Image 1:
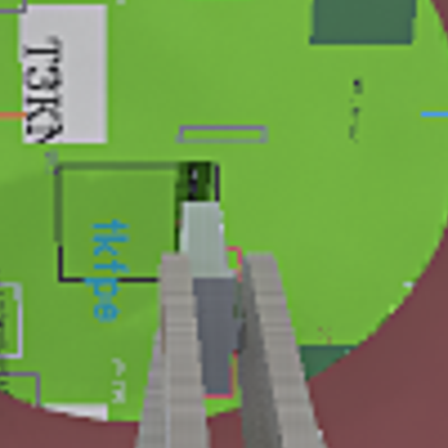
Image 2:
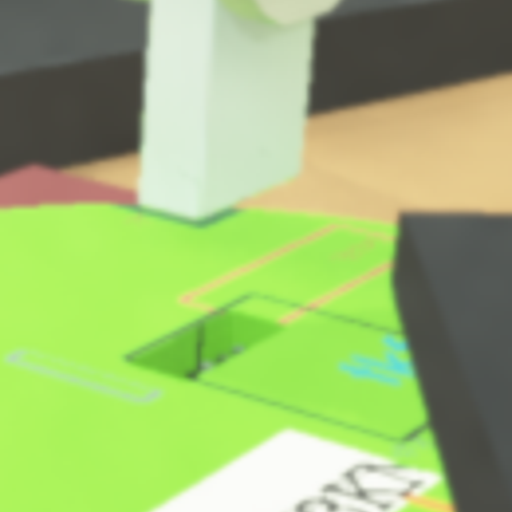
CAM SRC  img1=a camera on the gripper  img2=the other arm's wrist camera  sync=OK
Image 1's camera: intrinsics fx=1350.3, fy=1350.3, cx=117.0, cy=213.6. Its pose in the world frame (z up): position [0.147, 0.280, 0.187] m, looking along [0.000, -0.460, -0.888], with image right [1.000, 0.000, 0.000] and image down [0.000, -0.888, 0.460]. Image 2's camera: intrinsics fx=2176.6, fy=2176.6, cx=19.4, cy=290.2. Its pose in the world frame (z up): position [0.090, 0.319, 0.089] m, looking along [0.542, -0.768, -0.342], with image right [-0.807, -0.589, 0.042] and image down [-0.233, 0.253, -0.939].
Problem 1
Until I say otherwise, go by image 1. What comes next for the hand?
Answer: It's lined up and straight, so push it straight in.

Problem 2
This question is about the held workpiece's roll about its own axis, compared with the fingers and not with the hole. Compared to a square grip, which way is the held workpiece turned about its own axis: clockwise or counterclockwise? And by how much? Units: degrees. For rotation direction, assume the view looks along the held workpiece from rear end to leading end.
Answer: 0°
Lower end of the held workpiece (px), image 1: (198,249)
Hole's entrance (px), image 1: (194,208)
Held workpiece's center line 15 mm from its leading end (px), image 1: (206,315)
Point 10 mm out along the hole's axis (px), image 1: (198,247)
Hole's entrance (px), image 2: (210,344)
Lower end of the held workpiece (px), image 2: (221,191)
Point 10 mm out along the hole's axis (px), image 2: (221,198)
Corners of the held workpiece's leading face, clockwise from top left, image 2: (136,207), (243,163), (302,177), (197,223)
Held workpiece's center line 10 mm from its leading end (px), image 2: (232,38)
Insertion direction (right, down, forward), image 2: [-0.04, 0.94, 0.34]
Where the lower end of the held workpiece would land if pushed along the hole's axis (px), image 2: (209,343)
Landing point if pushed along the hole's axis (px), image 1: (194,208)
